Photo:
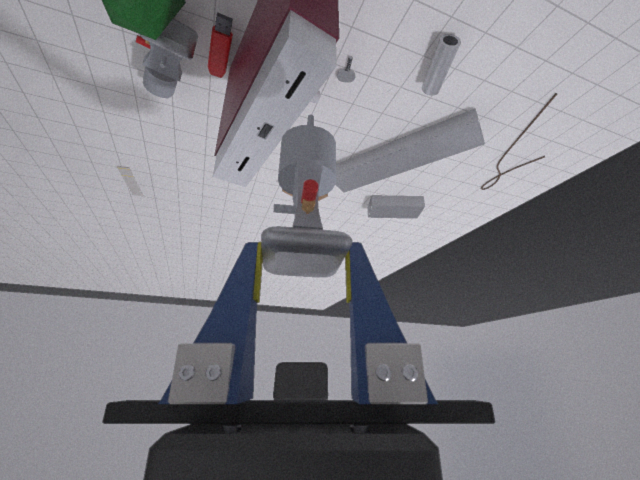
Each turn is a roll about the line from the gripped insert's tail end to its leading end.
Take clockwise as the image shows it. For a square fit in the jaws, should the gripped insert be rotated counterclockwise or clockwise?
counterclockwise
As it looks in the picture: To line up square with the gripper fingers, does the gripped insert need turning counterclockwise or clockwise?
counterclockwise
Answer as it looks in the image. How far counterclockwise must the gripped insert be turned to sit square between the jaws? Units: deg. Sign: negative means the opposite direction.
8
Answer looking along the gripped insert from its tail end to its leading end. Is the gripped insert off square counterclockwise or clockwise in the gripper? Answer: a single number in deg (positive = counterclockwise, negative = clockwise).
-8
